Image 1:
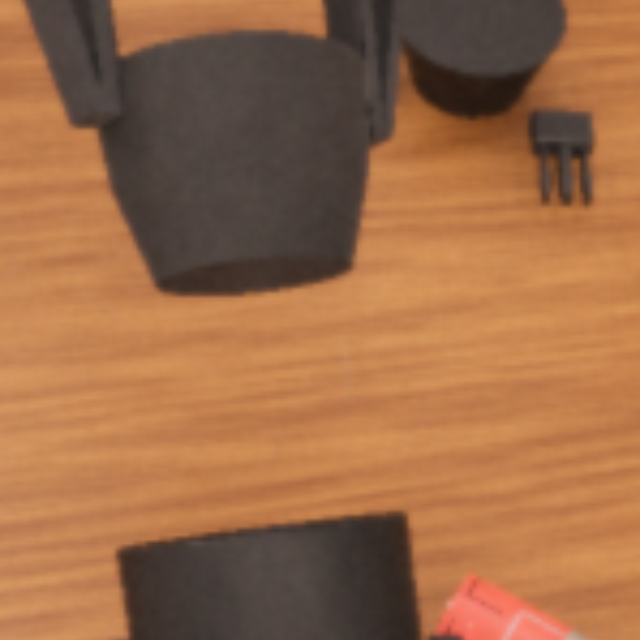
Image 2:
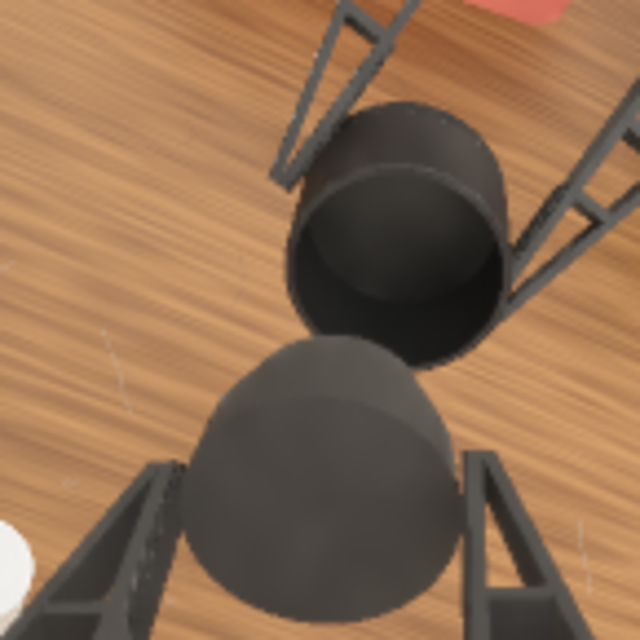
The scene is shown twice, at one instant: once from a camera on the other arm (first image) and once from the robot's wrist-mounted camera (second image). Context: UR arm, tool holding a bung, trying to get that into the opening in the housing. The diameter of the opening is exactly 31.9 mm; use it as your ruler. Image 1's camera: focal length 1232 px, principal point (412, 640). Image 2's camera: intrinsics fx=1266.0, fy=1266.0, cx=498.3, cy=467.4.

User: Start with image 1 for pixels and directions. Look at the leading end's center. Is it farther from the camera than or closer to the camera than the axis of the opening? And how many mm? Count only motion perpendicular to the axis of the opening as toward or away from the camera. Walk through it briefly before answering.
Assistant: Image 1: leading end at (255, 277), opening at (262, 529)
Image 2: leading end at (336, 415), opening at (398, 274)
Let g be the gap along the axis, d the offset away from image 1's camera, and s the offset to the right in image 1
s ≈ 3.3 mm
In image 1 it looks 30.9 mm out along the axis: 1.0 g + 0.03 d = 30.9
In image 2 it looks 19.4 mm out along the axis: 0.42 g + 0.83 d - 0.37 s = 19.4
Solving: g = 30.6 mm, d = 9.4 mm
So: 9.4 mm farther
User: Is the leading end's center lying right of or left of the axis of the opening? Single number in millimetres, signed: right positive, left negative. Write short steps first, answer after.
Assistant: Leading end at (255, 277), opening at (262, 529)
Gap along the axis ≈ 30.6 mm
Pushed straight in, it lands at (288, 524)
Its miss has a component of 26.6 px right
Scale that way ≈ 8.16 px/mm
Offset = 26.6 / 8.16 = 3.3 mm
So: 3.3
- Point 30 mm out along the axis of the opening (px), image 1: (227, 272)
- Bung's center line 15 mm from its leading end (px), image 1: (238, 152)
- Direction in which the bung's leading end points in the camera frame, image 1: [0.13, 0.98, 0.12]
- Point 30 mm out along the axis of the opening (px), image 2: (391, 371)
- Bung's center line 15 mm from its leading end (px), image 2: (327, 479)
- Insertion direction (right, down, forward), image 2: [-0.03, -0.55, 0.83]
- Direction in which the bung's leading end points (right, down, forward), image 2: [-0.03, -0.56, 0.83]
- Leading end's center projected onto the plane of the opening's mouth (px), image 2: (351, 312)
